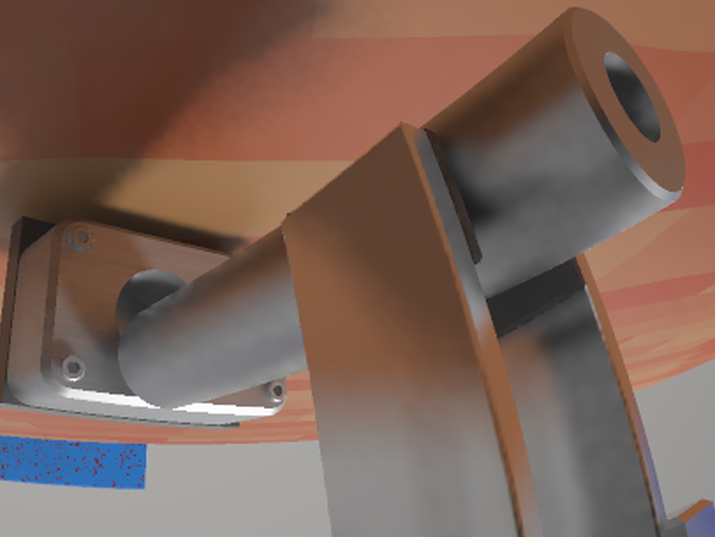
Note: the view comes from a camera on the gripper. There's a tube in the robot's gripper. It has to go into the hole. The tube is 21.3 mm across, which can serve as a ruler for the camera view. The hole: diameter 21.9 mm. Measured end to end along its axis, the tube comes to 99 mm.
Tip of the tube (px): x=167, y=356
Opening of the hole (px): x=161, y=319
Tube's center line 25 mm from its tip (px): x=235, y=327
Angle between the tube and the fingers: 81°
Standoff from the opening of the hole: 4.7 mm
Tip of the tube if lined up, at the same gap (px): x=174, y=314
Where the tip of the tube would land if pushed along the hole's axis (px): x=155, y=360
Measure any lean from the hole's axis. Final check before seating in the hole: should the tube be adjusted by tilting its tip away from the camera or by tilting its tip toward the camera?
It should be adjusted by tilting its tip 5° toward the camera.
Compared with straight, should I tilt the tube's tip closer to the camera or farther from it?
Closer to the camera.
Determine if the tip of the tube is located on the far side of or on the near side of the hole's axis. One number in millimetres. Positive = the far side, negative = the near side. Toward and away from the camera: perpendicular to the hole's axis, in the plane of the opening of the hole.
-5.1
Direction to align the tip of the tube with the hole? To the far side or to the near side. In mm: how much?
5.1 mm to the far side
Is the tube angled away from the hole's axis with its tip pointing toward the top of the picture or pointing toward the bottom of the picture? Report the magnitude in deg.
3° down
